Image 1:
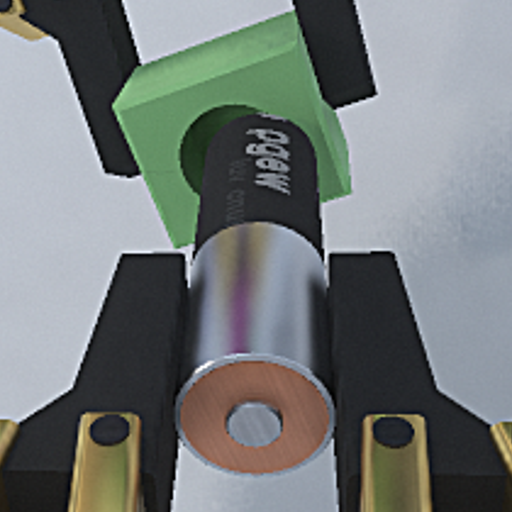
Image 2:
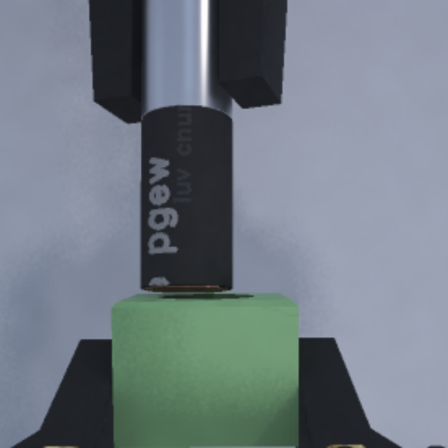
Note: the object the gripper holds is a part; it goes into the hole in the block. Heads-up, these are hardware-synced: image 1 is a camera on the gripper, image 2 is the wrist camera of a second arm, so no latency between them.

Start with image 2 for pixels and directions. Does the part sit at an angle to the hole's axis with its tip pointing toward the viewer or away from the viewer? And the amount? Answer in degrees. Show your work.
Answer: Tip at [186, 290]
50 mm back along its center line: [187, 74]
If it were straight, that would be at [183, 63]
The difference has a component of 8.3 px away from the viewer
At about 1.29 px/mm, that's 8.3 / 1.29 = 6.4 mm
Its back end leans asin(6.4 / 50) = 7° that way, so its tip points toward the viewer
So: Toward, 7 deg
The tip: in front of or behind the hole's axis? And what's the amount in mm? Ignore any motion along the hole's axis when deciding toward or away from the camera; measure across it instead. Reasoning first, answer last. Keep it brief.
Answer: Image 2: tip at [186, 290], hole at [206, 296]
Image 1: tip at [260, 163], hole at [235, 158]
Let g be the gap along the axis, d the offset away from image 2's camera, and s the offset to the right in image 2
s ≈ -4.4 mm
In image 2 it looks 1.5 mm out along the axis: 1.0 g + 0.06 d = 1.5
In image 1 it looks -0.1 mm out along the axis: 0.35 g + 0.77 d + 0.52 s = -0.1
Solving: g = 1.4 mm, d = 2.2 mm
So: Behind, 2.2 mm
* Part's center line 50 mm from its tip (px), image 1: [256, 324]
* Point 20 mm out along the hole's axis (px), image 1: [226, 198]
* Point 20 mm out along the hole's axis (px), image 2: [205, 206]
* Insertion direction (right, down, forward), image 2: [0.01, 1.00, 0.07]
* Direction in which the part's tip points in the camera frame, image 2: [0.00, 1.00, -0.06]
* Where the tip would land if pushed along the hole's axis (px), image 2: [186, 296]
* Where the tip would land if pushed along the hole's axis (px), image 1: [261, 160]
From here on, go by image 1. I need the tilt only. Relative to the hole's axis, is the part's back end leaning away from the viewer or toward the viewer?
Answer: Away
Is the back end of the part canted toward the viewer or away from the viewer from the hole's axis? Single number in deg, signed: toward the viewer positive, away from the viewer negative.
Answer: -7
